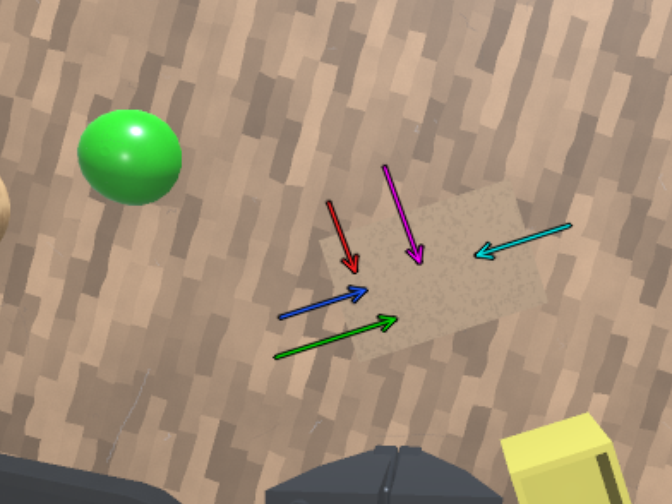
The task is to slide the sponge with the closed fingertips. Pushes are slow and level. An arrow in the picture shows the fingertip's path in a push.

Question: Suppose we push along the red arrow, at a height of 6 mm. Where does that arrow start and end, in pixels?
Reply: From (328, 202) to (354, 271)

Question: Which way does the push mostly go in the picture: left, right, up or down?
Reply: down

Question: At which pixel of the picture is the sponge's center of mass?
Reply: (434, 269)

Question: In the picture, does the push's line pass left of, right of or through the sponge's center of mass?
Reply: Left of it

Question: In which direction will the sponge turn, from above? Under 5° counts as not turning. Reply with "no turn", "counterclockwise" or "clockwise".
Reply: counterclockwise
